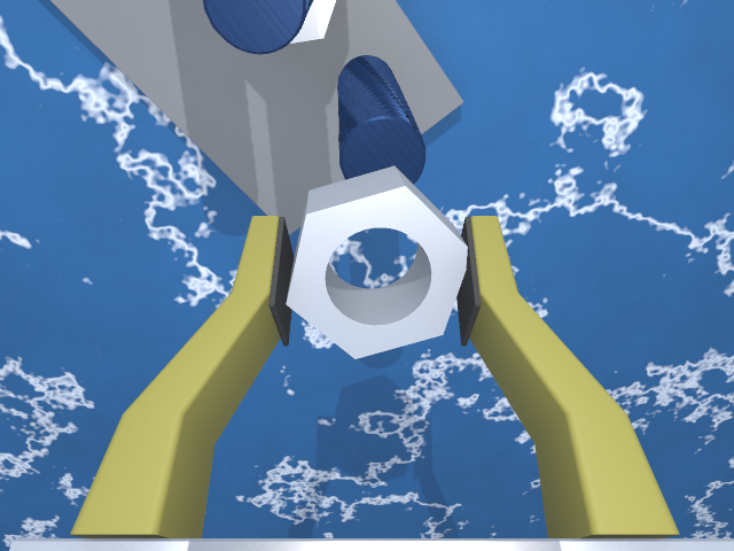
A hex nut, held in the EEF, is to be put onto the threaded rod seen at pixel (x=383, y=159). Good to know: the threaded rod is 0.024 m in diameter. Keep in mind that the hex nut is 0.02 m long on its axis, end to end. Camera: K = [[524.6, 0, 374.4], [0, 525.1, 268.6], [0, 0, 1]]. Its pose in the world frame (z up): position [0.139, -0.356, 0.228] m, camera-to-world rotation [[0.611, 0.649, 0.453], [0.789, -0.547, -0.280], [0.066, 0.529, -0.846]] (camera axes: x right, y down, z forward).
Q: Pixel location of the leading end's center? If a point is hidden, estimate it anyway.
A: (371, 246)
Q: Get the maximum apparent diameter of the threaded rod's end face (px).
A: 81
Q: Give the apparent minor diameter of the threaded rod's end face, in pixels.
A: 77
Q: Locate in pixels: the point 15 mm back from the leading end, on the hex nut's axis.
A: (376, 269)
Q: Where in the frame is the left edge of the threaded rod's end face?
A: (343, 166)
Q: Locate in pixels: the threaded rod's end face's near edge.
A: (377, 119)
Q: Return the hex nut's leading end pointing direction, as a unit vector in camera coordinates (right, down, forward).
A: [-0.09, -0.39, 0.92]
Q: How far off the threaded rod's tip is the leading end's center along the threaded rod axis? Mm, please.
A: 14 mm
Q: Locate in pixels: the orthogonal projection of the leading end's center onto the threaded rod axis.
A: (387, 179)
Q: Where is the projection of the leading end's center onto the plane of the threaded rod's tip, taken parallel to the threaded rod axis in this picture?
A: (368, 223)
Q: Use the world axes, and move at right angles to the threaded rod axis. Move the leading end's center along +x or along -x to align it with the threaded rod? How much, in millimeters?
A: 12 mm -x
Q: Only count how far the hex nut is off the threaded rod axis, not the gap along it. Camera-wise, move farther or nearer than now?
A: Nearer
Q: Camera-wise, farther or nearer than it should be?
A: Farther
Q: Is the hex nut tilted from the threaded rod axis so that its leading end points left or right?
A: Left
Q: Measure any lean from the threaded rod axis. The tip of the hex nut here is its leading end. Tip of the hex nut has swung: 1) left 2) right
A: 1
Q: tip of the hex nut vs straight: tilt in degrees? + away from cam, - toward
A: +8°
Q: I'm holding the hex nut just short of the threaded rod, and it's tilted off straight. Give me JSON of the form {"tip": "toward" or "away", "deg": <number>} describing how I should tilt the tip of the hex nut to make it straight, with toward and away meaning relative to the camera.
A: {"tip": "toward", "deg": 8}
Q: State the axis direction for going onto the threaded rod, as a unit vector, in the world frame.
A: [0.00, 0.00, -1.00]
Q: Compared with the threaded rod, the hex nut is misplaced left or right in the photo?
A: Left
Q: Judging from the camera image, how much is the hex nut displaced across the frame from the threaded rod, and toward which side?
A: 7 mm toward the left
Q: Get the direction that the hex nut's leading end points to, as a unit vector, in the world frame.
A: [0.11, -0.11, -0.99]
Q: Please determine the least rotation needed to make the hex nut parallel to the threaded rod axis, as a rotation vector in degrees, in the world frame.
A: [6, 6, 0]
